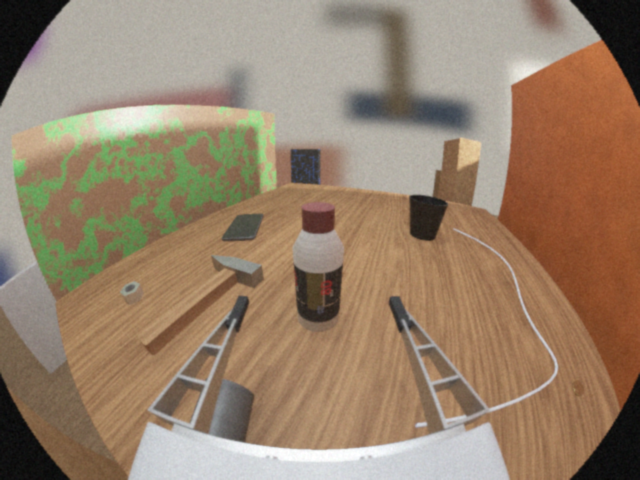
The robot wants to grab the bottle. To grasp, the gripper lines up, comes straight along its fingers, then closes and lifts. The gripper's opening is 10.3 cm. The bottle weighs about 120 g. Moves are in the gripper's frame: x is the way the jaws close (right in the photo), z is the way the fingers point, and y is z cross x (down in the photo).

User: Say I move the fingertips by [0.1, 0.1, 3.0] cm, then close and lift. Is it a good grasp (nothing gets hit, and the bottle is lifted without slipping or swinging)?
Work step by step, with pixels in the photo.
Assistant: Open fingertips: [259, 277] and [380, 277]
Their height above the table: 7.1 cm
Way in: clear.
Between the pads: nothing. They close 0.2 cm short of it.
Answer: No
